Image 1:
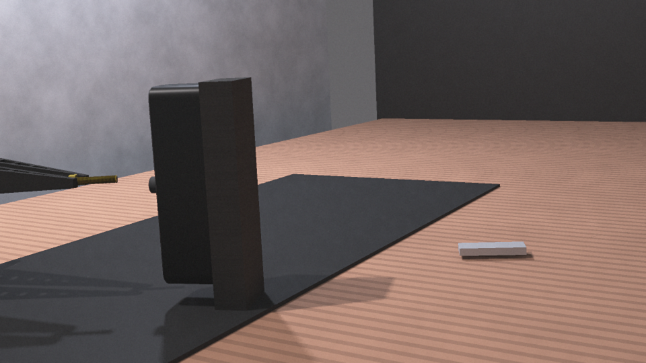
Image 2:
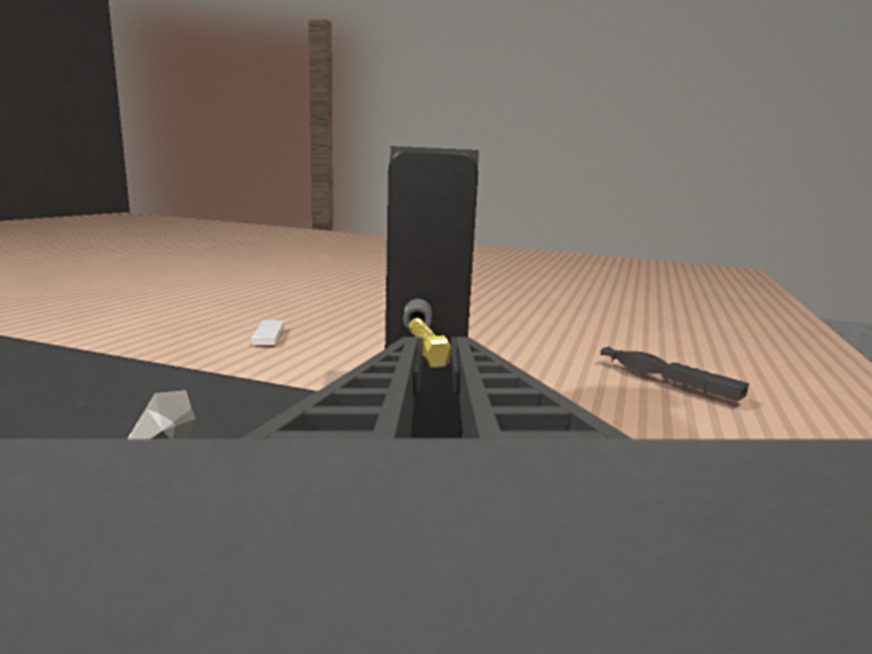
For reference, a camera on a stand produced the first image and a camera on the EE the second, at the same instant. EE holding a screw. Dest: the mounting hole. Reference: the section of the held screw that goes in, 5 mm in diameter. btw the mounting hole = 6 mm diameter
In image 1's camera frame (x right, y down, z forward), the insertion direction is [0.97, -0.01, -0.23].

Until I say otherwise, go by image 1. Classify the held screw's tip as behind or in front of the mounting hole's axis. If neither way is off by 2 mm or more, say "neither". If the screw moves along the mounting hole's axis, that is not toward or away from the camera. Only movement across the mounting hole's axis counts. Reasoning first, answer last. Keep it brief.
Image 1: leading end at (117, 178), mounting hole at (151, 184)
Image 2: leading end at (416, 326), mounting hole at (417, 319)
Let g be the gap along the axis, d the offset away from image 1's camera, and s the offset downward in image 1
s ≈ -3.7 mm
In image 1 it looks 20.6 mm out along the axis: 0.91 g - 0.41 d = 20.6
In image 2 it looks 0.1 mm across the axis (right is positive): -0.96 d + 0.26 s = 0.1
Solving: g = 22.1 mm, d = -1.1 mm
So: neither

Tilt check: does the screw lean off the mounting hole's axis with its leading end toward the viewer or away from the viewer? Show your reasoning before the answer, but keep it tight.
Leading end at (117, 178)
20 mm back along its center line: (83, 180)
If it were straight, that would be at (86, 179)
The difference has a component of 4.1 px toward the viewer
At about 0.82 px/mm, that's 4.1 / 0.82 = 5.0 mm
Its back end leans asin(5.0 / 20) = 14° that way, so its leading end points away from the viewer
So: away
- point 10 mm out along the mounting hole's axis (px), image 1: (136, 184)
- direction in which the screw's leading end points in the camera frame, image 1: [1.00, -0.06, 0.02]
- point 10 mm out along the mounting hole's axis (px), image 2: (416, 327)
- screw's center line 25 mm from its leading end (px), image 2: (436, 350)
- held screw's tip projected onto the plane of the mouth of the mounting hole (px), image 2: (418, 309)
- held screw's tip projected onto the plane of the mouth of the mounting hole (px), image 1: (150, 178)

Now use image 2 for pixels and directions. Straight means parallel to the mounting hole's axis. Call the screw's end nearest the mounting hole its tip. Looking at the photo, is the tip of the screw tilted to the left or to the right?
To the left.

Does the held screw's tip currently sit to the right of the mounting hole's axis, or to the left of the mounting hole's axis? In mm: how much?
right, 0.6 mm
